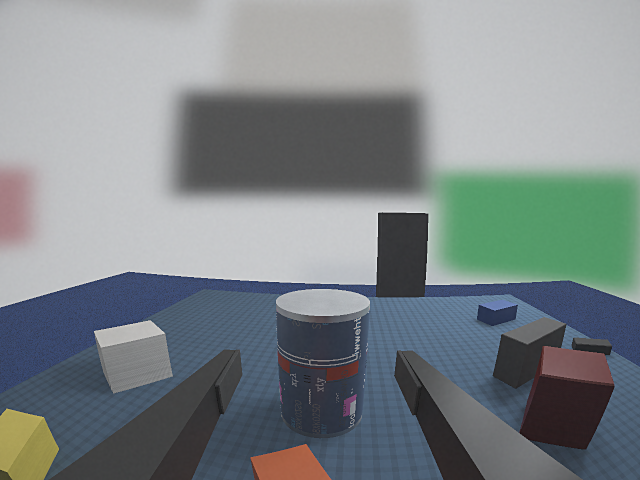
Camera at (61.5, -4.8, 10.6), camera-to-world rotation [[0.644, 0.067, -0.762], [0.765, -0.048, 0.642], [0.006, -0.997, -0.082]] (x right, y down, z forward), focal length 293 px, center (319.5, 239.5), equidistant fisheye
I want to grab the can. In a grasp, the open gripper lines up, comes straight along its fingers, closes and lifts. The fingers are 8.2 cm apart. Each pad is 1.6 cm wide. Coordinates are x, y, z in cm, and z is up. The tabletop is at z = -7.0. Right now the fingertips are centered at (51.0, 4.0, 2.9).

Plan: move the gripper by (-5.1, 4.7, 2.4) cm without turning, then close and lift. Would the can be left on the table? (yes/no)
yes

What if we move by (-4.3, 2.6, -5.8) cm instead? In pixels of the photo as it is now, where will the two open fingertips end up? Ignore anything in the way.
(254, 396) and (362, 398)

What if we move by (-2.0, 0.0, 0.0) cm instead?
(226, 348) and (366, 351)

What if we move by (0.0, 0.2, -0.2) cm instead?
(245, 365) and (397, 365)

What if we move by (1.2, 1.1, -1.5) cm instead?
(271, 389) and (420, 386)
